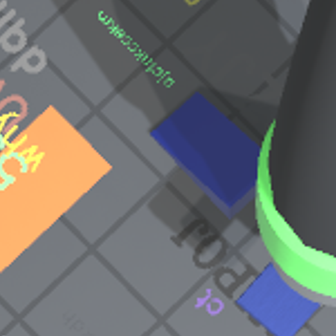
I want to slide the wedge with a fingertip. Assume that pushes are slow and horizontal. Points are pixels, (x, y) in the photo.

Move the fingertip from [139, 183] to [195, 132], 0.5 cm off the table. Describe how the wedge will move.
It slides, and turns clockwise by about 50° (seen from above).
